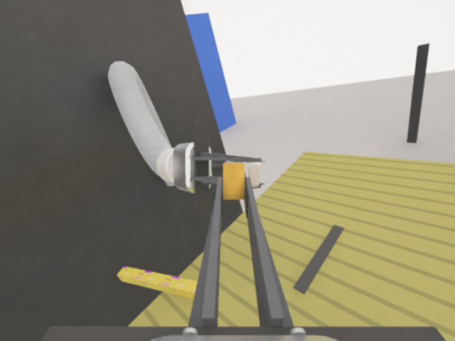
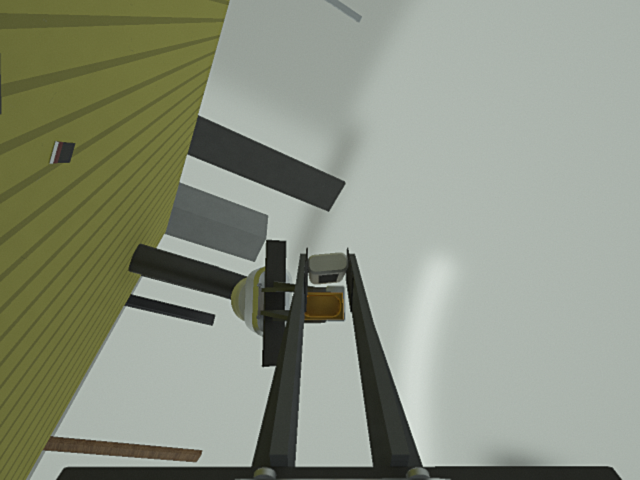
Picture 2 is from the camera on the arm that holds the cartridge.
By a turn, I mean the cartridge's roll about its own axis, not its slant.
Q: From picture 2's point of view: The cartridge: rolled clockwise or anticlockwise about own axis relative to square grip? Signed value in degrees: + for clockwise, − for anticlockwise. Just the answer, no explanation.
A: -6
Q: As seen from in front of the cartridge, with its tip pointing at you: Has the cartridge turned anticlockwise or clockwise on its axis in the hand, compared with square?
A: clockwise
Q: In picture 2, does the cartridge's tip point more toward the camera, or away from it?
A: away
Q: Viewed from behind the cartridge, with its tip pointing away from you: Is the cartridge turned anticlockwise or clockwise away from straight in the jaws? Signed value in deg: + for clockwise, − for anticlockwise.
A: -6
